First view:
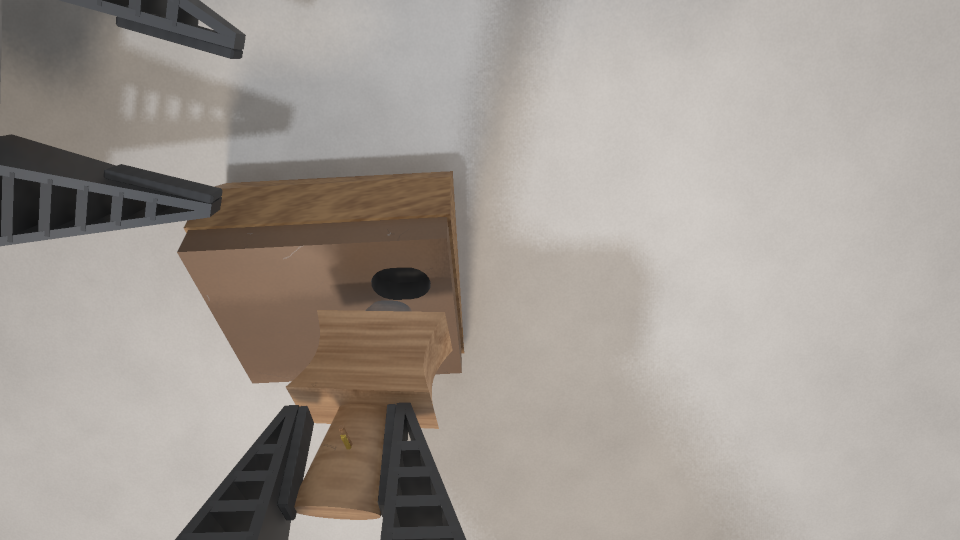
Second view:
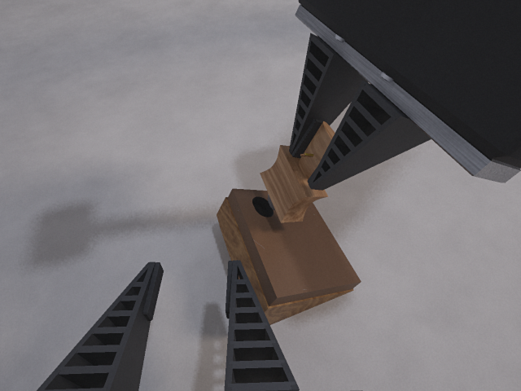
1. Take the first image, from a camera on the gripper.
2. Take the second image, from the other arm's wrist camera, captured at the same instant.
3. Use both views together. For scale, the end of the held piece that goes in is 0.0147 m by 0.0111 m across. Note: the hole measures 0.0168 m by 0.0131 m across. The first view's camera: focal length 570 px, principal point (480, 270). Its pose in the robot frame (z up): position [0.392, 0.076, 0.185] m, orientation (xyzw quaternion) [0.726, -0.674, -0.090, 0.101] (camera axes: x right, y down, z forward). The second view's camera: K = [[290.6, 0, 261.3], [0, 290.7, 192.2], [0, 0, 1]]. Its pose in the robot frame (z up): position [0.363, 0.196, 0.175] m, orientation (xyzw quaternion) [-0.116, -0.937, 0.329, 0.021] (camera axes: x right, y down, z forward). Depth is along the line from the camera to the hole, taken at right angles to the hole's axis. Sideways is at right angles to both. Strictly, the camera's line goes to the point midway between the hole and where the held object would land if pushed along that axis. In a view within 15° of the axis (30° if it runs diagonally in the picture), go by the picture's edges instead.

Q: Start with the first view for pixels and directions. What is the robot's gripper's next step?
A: Tilt the held piece's rear end 7.6 degrees right, pivoting on its tip. Twist it 2.8 degrees clockwise, as seen from its rear end. Move the held piece 1.9 mm right and 4.5 mm to the near side. Then push it straight in.

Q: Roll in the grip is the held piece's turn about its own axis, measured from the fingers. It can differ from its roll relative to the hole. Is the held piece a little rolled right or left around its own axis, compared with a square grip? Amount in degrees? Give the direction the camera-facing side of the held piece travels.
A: Left, 5.6 degrees
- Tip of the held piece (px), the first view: (391, 311)
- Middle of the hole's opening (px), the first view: (401, 284)
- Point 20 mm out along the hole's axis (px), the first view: (395, 340)
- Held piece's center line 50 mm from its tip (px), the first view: (342, 483)
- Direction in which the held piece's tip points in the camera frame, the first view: [0.10, -0.70, 0.71]
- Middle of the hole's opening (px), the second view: (262, 206)
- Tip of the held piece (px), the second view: (274, 203)
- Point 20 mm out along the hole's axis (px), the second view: (277, 183)
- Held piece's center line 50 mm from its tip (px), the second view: (325, 145)
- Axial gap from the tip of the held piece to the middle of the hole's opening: 6.5 mm
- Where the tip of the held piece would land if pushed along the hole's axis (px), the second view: (270, 210)
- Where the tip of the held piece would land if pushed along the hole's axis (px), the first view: (393, 294)

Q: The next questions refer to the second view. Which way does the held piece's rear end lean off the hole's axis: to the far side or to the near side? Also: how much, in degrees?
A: Near side, 5.8 degrees

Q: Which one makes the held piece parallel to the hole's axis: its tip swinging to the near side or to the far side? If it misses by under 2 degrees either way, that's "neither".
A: Near side
